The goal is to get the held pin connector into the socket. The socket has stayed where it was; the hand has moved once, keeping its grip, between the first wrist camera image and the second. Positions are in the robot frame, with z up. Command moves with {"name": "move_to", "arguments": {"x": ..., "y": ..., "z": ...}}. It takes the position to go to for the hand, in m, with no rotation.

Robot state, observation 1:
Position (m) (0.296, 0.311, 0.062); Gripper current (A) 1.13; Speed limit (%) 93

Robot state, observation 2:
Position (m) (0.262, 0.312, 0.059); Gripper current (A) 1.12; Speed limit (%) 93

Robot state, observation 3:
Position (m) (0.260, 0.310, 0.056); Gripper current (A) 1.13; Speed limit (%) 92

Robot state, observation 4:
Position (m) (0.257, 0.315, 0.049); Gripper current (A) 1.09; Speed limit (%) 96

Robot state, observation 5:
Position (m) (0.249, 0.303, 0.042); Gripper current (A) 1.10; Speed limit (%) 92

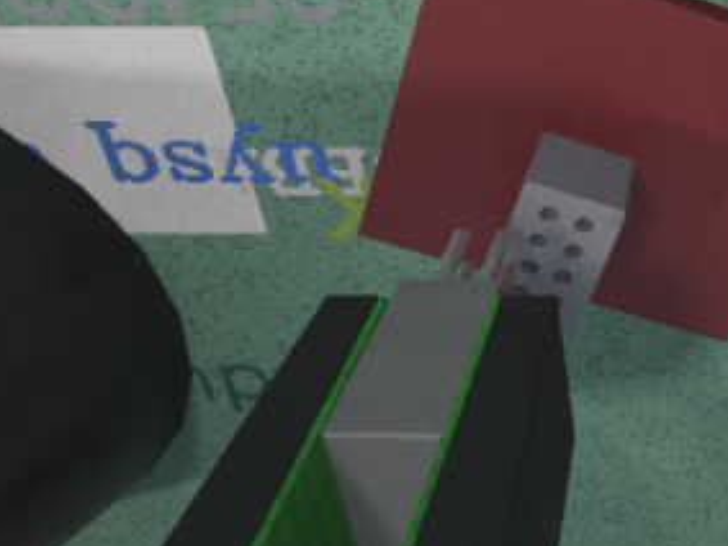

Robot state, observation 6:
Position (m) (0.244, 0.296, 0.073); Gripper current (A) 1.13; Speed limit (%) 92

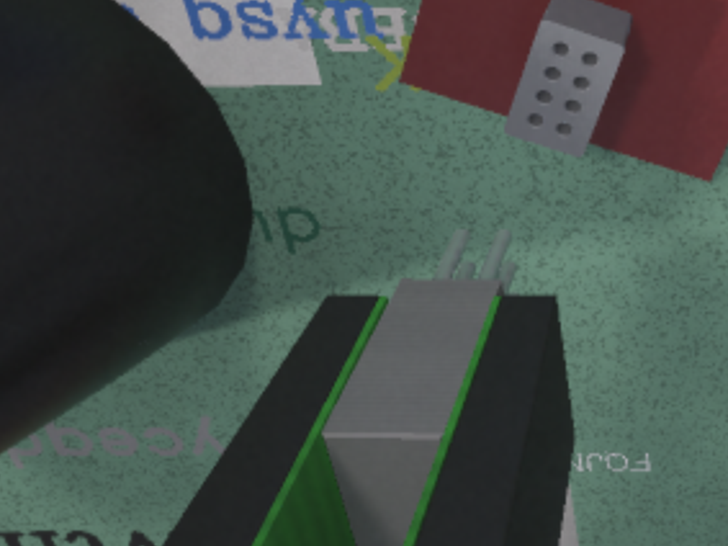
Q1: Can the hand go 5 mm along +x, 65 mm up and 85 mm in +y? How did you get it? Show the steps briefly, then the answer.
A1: Now at (0.244, 0.296, 0.073)
Move by (0.005, 0.085, 0.065)
x: 0.244 + 0.005 = 0.249
y: 0.296 + 0.085 = 0.381
z: 0.073 + 0.065 = 0.138
Final answer: {"name": "move_to", "arguments": {"x": 0.249, "y": 0.381, "z": 0.138}}
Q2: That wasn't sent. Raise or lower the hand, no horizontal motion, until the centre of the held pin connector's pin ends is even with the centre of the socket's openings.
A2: {"name": "move_to", "arguments": {"x": 0.244, "y": 0.296, "z": 0.031}}
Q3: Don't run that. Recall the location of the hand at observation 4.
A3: (0.257, 0.315, 0.049)
